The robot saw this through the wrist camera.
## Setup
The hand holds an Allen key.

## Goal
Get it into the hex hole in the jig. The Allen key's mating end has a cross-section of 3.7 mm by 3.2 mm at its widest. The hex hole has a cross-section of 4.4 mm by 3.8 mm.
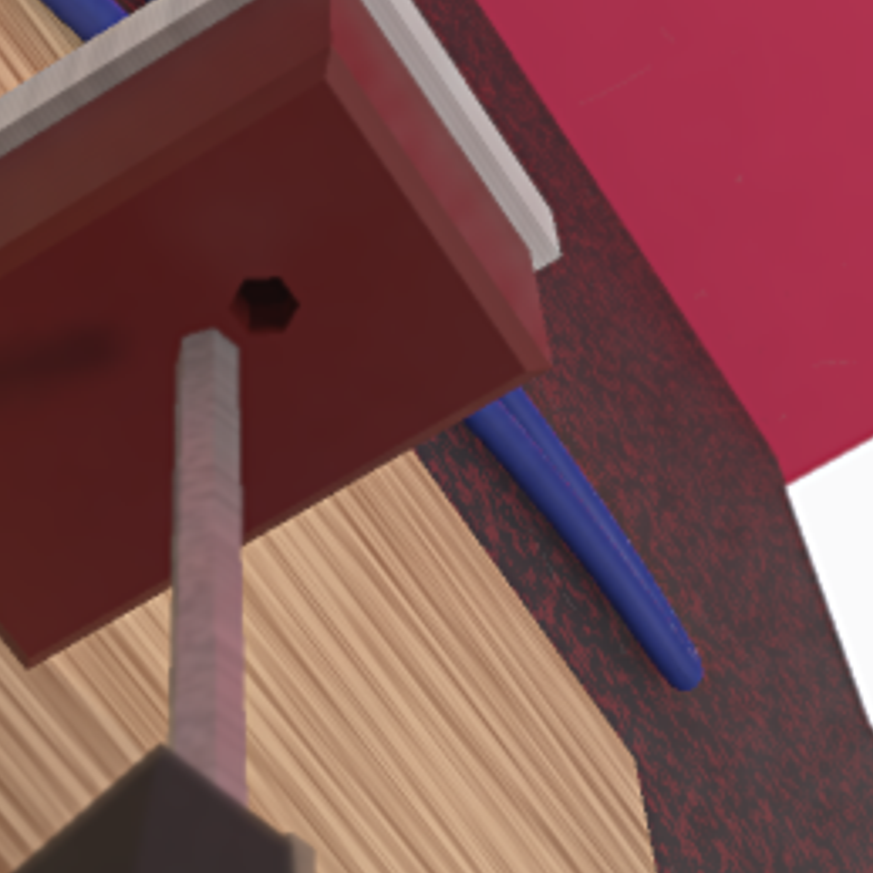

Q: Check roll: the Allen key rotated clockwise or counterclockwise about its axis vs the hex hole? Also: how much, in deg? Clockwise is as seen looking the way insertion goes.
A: Counterclockwise, 14°
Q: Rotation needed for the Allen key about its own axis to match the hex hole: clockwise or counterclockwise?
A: Clockwise
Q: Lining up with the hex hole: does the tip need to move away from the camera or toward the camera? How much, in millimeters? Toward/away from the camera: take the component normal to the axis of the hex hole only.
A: Toward, 0.8 mm
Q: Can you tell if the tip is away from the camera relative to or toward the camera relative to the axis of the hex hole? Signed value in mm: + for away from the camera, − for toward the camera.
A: +0.8
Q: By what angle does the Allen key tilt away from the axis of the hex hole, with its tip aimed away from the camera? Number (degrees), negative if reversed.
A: 0
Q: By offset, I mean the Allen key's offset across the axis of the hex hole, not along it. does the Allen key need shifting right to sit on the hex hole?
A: yes
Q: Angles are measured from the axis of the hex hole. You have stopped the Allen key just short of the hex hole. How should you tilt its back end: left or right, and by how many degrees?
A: Left, 2°
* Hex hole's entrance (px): (264,306)
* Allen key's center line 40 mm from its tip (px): (206,736)
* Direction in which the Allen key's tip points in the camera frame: [-0.07, -0.40, 0.91]
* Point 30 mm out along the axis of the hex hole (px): (254,553)
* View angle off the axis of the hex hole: 25°
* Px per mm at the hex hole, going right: 16.4
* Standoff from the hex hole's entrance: 5.6 mm
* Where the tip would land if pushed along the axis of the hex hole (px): (210,315)
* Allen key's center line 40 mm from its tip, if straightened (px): (175,738)
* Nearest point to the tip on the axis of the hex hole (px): (262,345)
